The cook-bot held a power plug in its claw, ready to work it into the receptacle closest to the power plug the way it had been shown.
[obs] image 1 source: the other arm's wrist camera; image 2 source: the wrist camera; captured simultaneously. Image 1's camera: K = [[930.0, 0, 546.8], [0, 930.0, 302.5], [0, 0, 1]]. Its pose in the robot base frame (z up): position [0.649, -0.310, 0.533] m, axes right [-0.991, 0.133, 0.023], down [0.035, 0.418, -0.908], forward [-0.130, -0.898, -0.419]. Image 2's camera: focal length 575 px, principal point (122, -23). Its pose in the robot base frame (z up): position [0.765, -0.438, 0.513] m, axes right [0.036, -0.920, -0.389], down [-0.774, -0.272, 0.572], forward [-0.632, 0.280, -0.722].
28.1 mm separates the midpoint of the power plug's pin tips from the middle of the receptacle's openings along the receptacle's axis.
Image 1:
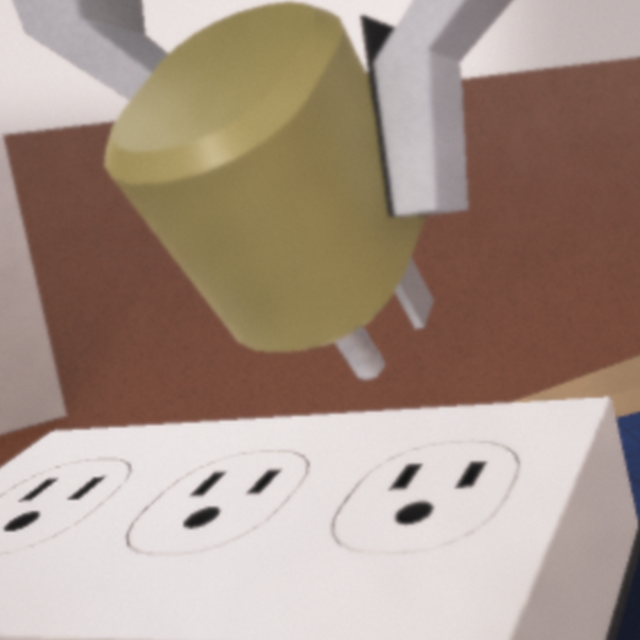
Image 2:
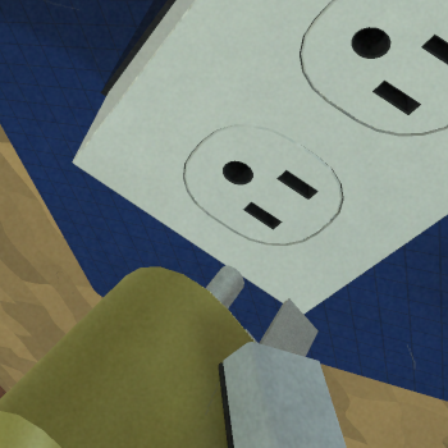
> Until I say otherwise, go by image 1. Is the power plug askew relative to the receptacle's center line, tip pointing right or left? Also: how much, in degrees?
11° right
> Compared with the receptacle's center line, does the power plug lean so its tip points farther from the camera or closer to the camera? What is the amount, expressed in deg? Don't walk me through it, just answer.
20° farther
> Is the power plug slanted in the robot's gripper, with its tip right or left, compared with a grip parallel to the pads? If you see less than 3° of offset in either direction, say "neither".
neither
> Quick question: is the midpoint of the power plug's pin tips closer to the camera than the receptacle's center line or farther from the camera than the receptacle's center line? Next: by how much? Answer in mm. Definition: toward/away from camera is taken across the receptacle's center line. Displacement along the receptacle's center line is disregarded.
2 mm farther
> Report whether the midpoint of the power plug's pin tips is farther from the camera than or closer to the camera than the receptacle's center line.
farther
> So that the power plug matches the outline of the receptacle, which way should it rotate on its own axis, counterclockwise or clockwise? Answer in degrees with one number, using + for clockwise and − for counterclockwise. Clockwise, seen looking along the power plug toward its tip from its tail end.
0
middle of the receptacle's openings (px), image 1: (427, 492)
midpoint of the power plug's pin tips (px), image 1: (382, 341)
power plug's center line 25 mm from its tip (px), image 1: (312, 227)
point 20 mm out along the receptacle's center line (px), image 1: (396, 389)
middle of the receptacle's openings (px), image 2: (260, 187)
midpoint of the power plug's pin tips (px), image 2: (257, 304)
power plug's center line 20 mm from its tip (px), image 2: (202, 387)
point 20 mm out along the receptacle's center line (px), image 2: (252, 264)
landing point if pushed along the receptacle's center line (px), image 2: (267, 189)
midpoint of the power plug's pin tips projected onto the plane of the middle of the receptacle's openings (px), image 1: (426, 487)
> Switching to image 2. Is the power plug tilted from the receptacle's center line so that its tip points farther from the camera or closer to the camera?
farther
